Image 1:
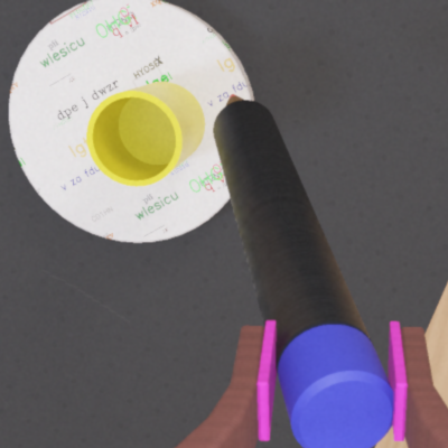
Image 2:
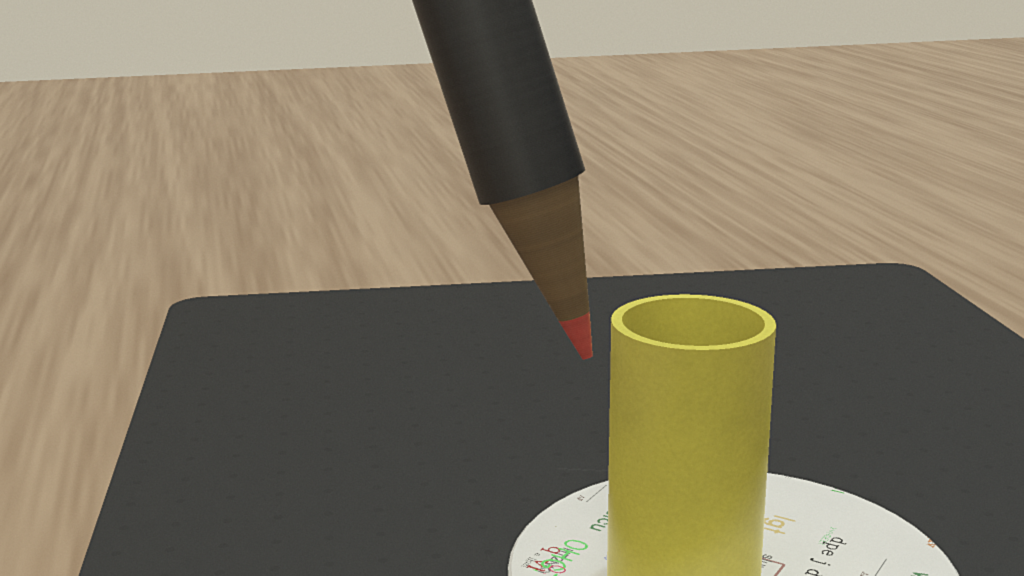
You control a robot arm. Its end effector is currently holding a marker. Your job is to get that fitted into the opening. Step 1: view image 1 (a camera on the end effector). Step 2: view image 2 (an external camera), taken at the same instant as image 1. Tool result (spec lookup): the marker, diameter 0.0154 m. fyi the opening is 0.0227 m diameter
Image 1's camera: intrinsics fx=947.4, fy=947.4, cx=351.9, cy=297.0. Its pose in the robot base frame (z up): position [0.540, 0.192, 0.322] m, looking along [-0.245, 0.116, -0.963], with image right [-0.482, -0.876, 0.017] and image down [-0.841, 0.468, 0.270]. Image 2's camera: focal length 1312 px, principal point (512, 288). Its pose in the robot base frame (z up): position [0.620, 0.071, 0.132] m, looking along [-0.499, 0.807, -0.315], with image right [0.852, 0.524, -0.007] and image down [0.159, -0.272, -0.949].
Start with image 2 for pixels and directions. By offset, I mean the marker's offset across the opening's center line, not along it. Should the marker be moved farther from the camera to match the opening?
Yes
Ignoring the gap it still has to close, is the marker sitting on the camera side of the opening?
Yes
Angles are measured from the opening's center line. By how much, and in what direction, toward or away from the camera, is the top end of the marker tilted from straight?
5° away from the camera
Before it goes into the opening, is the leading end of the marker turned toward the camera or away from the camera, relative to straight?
toward
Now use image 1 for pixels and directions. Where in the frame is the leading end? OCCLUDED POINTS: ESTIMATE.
(232, 96)
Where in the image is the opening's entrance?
(134, 139)
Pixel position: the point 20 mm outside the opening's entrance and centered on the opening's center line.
(118, 148)
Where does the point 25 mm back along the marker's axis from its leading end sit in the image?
(244, 129)
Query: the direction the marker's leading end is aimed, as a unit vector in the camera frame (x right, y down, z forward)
[-0.22, -0.50, 0.84]
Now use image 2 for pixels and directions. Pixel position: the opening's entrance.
(692, 320)
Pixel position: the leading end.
(587, 357)
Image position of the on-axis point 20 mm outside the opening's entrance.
(697, 199)
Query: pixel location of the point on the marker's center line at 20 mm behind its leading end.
(544, 224)
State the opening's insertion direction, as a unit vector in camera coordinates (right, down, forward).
[0.01, 0.95, 0.31]
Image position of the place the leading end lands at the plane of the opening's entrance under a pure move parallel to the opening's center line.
(587, 377)
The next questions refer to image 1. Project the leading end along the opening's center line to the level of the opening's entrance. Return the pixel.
(233, 95)
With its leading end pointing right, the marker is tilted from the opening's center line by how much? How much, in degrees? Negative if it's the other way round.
-12
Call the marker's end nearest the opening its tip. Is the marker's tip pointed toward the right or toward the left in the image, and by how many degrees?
Toward the left, 12°
